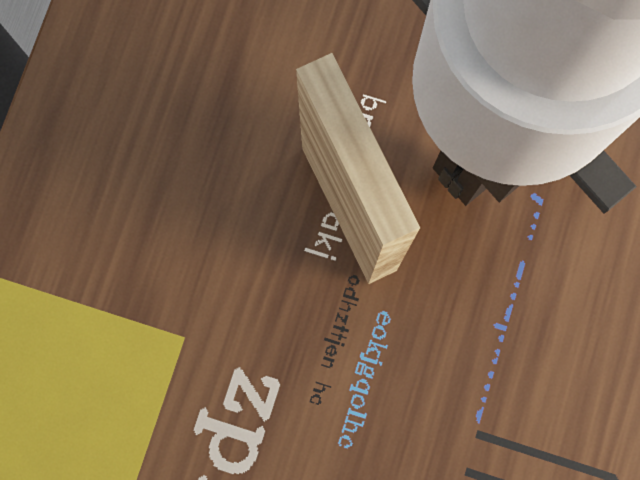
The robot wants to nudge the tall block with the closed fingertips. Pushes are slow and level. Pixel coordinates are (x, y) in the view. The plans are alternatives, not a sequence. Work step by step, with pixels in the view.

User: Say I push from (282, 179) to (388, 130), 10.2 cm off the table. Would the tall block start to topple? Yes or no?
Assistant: Center of mass: (352, 182)
The push is 10.2 cm up, and the edge of the base is 0.7 cm past the center of mass.
Tipping takes table friction over about 0.1, and most tables have more.
Answer: Yes

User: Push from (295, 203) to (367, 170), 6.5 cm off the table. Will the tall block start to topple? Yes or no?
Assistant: Center of mass: (352, 182)
The push is 6.5 cm up, and the edge of the base is 0.7 cm past the center of mass.
Tipping takes table friction over about 0.1, and most tables have more.
Answer: Yes
